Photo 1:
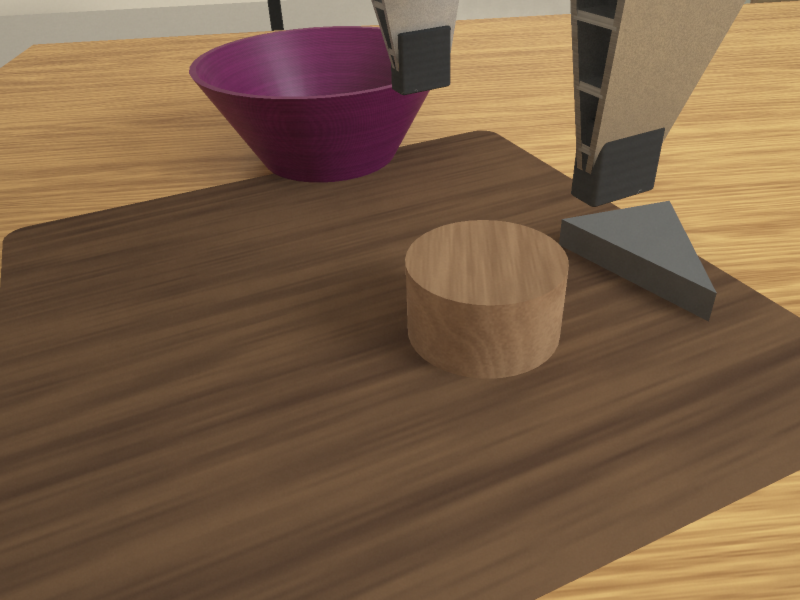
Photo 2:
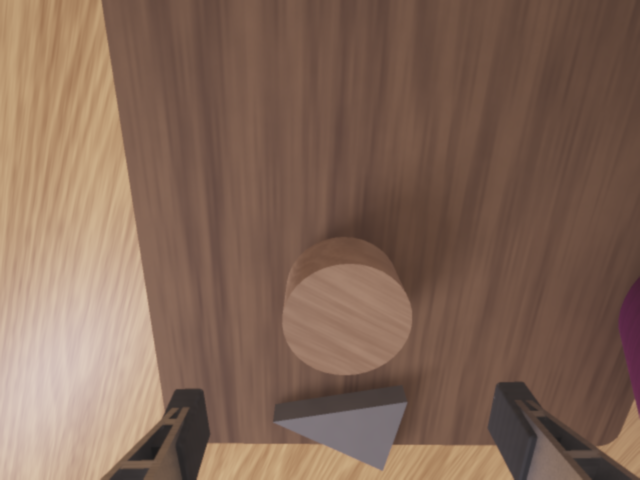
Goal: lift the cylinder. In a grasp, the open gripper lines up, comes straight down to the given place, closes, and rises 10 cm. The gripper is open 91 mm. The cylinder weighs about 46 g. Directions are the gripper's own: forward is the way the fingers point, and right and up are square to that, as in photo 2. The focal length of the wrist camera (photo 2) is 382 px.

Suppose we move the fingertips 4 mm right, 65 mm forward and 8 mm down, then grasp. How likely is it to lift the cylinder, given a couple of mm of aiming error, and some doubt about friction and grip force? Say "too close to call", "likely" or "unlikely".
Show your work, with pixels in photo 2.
Open fingertips: (252, 320) and (439, 317)
Their height above the table: 13 mm
Way in: clear.
The fingers overlap it by 17 mm from their tips.
Width at the pads: 55 mm
Once gripped, the pads press on it about 5° from head-on.
Weight: about 46 g
Center of mass: (344, 304), 9 mm horizontally from the middle of where it's gripped
The pads can hold that.
Answer: likely
